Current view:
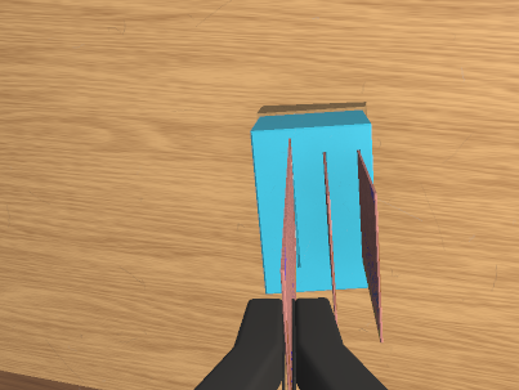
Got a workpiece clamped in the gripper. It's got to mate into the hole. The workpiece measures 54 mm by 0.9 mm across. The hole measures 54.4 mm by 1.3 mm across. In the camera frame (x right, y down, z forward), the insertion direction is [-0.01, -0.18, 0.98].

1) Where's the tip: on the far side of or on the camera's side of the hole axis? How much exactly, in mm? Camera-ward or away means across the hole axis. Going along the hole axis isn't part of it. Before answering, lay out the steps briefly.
Tip at (292,196), hole at (294,212)
Gap along the axis ≈ 5.6 mm
Pushed straight in, it lands at (293,191)
Its miss has a component of 20.6 px towards the camera
Scale that way ≈ 2.1 px/mm
Offset = 20.6 / 2.1 = 9.8 mm
=> camera's side, 9.8 mm
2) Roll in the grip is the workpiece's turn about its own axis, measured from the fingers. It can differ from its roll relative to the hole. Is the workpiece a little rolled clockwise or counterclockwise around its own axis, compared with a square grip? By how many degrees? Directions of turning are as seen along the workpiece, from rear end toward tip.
counterclockwise, 4°
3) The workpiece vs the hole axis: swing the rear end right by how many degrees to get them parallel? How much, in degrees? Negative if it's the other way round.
-3
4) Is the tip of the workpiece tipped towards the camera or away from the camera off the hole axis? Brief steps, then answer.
Tip at (292,196)
50 mm back along its center line: (290,270)
If it were straight, that would be at (285,255)
The difference has a component of 15.1 px away from the camera
At about 2.88 px/mm, that's 15.1 / 2.88 = 5.2 mm
Its rear end leans asin(5.2 / 50) = 6° that way, so its tip points towards the camera
=> towards
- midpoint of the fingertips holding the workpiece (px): (288,317)
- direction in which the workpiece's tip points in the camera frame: [-0.04, -0.29, 0.96]
